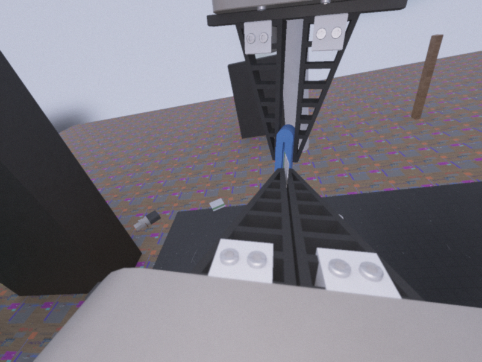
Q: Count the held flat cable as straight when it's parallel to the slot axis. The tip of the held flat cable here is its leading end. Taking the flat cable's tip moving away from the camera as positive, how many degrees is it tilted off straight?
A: 8°
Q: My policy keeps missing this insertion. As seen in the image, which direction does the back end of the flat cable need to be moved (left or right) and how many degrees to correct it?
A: Left, 11 degrees
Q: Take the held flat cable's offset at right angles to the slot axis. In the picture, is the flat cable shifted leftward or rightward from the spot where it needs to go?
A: It's shifted rightward.
